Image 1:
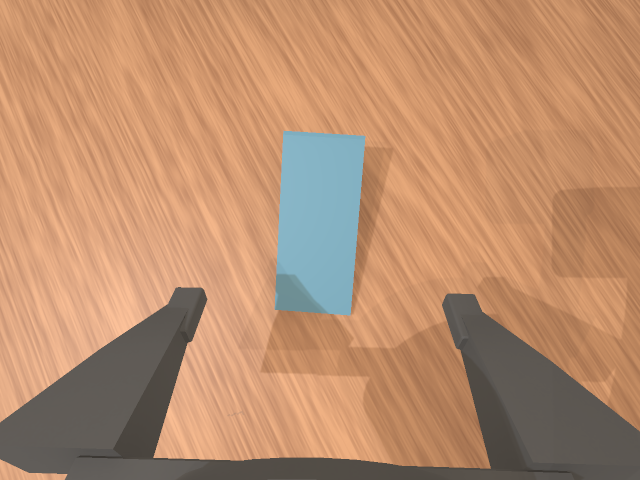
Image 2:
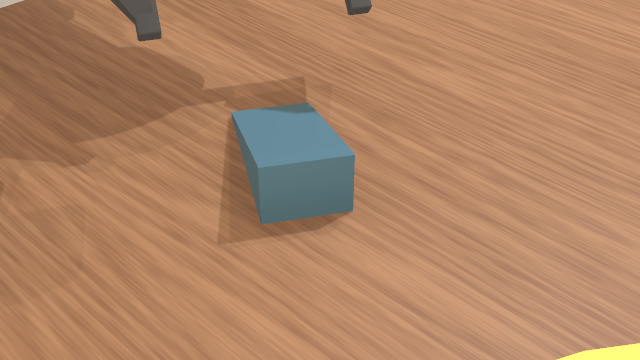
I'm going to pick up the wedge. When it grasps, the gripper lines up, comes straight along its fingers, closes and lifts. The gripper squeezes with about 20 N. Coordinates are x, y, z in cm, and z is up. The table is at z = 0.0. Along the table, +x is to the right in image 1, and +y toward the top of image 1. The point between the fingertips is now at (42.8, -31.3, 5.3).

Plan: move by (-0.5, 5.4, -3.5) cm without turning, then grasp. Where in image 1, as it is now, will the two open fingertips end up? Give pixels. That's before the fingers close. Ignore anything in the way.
(227, 184) and (400, 187)

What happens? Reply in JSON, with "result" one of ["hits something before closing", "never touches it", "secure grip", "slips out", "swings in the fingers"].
{"result": "secure grip"}
